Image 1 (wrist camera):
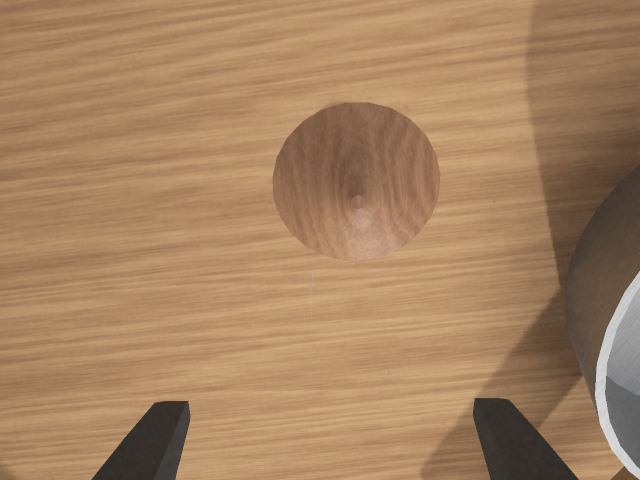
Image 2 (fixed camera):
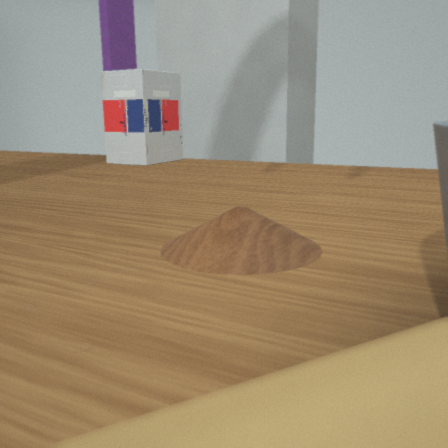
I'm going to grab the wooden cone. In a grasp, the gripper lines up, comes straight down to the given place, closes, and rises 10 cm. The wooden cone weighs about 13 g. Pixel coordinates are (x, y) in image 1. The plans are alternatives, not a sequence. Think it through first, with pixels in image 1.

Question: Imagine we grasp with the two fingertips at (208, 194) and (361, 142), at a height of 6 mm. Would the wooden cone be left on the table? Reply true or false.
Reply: Way in: a finger hits the wooden cone at (363, 149).
Answer: true

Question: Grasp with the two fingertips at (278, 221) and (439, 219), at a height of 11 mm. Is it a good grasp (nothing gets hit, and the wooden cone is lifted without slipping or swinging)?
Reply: Way in: clear.
The fingers overlap it by 4 mm from their tips.
They meet a corner or a slope.
That's too steep for friction to hold.
Answer: No.
